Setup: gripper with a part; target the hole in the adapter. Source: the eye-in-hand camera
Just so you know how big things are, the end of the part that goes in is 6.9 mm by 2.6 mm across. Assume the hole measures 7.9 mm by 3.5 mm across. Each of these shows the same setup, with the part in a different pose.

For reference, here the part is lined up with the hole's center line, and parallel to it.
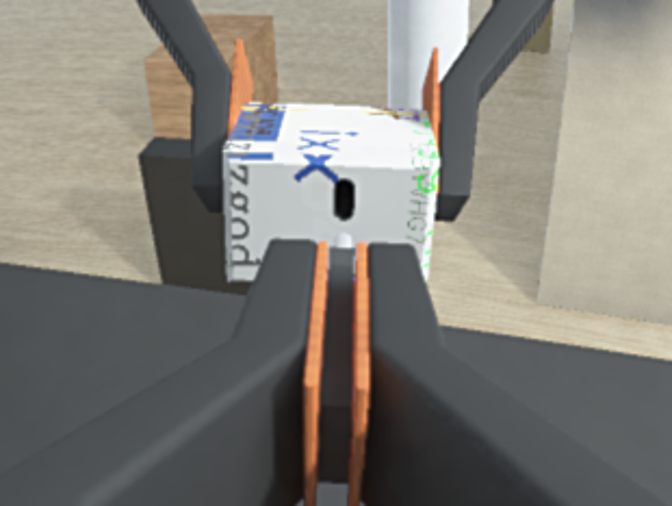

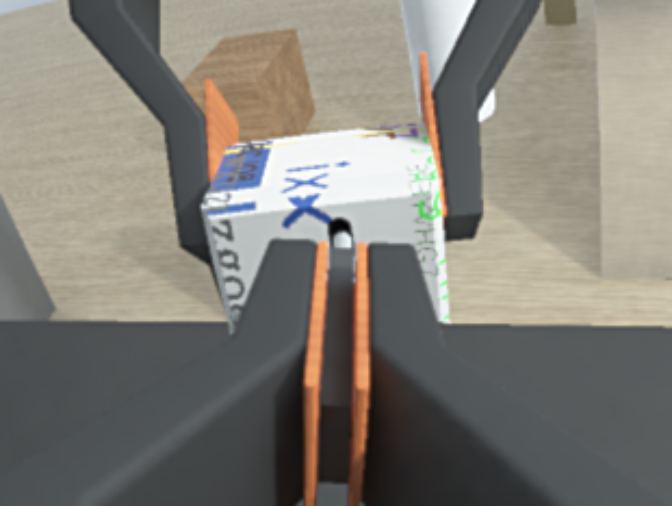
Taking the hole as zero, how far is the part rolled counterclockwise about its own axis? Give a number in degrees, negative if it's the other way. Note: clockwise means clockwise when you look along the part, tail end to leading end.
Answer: -9
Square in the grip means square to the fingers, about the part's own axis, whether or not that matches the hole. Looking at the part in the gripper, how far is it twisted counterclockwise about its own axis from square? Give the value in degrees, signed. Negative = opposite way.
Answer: 0
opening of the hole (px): (341, 240)
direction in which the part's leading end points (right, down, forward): [0.02, -0.55, 0.83]

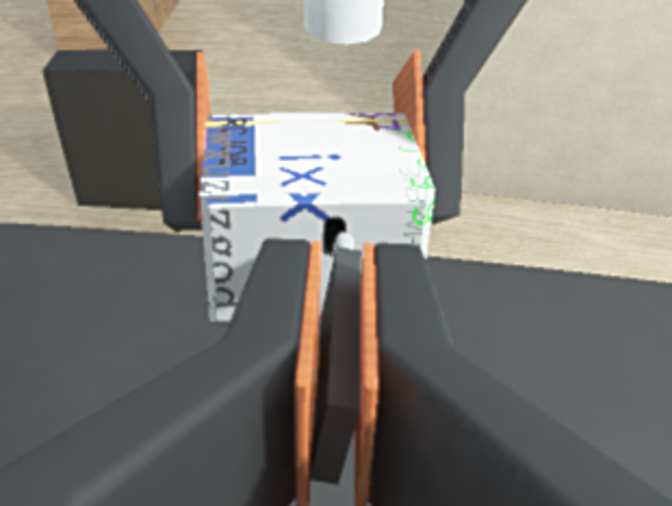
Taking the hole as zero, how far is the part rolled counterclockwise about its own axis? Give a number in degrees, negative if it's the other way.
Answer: -10
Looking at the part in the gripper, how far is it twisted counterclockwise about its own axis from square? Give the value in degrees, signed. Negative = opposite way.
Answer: -10
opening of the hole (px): (334, 237)
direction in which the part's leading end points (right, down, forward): [0.02, -0.55, 0.83]

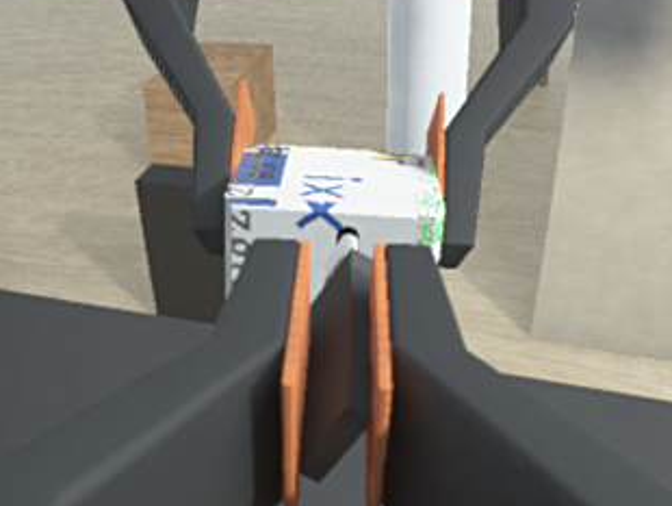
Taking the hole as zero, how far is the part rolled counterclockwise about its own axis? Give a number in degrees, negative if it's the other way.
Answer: -29
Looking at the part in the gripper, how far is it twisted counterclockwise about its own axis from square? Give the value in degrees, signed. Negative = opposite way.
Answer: -30
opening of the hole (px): (347, 248)
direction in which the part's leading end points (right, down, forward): [0.02, -0.55, 0.83]

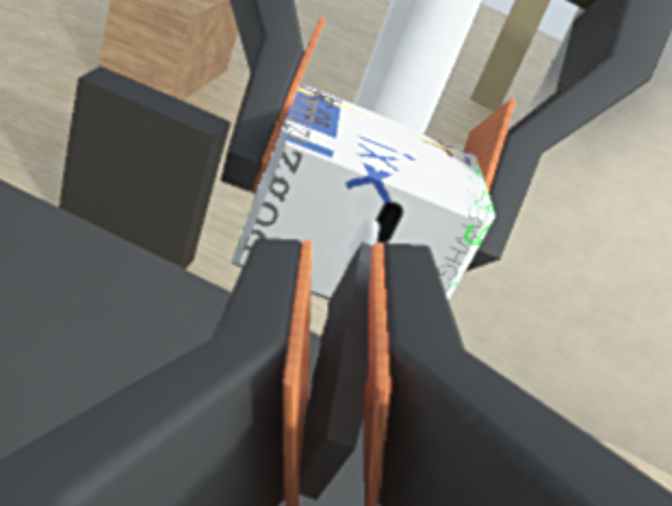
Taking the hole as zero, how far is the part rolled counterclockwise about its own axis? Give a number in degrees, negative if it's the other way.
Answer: -2
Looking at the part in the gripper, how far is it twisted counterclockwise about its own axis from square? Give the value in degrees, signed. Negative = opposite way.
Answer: -22
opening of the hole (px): (386, 223)
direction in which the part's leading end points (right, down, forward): [0.12, -0.67, 0.73]

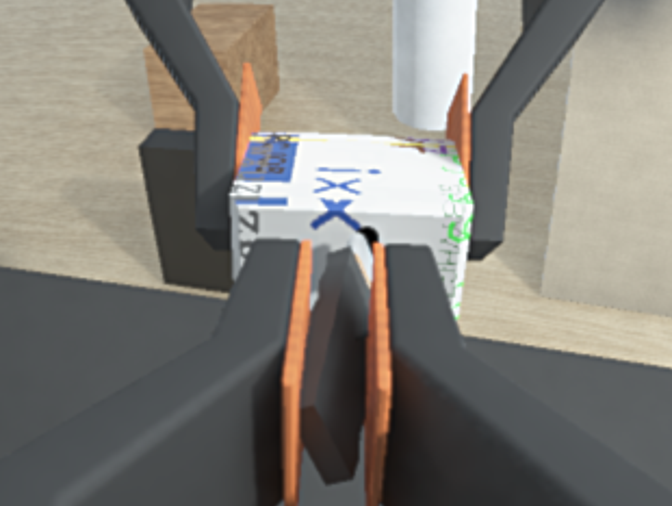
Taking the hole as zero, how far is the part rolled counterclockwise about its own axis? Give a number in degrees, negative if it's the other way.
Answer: 24
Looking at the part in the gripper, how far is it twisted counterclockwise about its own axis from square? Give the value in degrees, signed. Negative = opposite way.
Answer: 24
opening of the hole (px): (366, 249)
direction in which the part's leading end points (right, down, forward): [0.12, -0.56, 0.82]

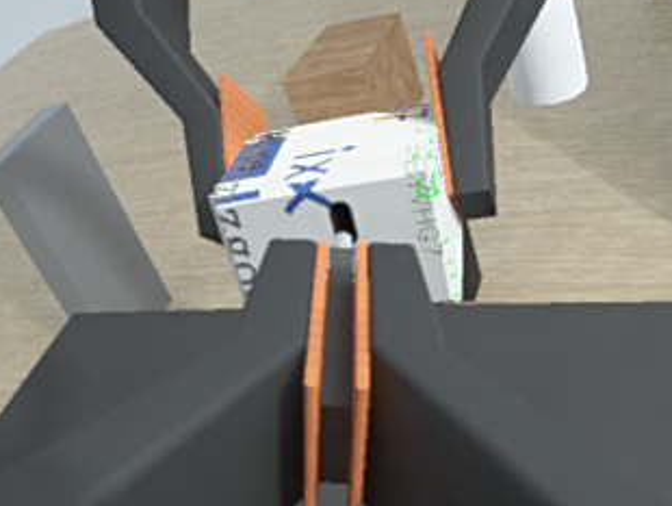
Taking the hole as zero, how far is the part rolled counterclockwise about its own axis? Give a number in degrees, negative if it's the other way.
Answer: -15
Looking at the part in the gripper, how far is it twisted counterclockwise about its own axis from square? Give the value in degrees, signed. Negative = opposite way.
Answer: 0
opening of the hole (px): (343, 223)
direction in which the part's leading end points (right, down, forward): [0.02, -0.55, 0.83]

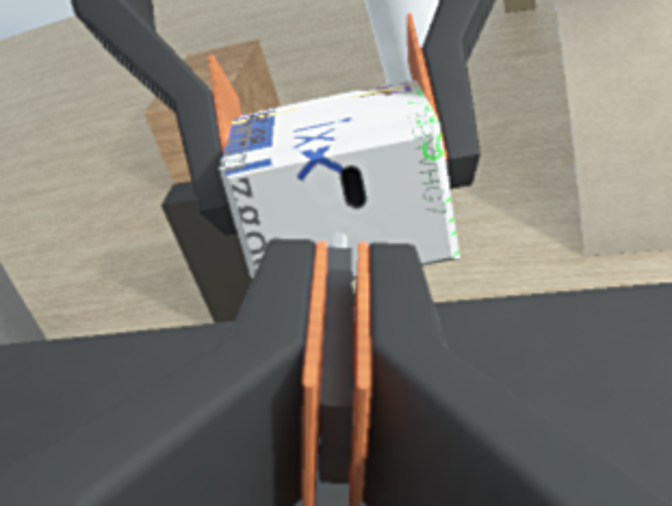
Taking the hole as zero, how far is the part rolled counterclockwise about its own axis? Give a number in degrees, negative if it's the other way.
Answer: -14
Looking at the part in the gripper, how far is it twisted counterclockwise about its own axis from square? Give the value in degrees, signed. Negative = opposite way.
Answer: 0
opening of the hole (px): (353, 187)
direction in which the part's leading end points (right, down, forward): [0.00, -0.55, 0.83]
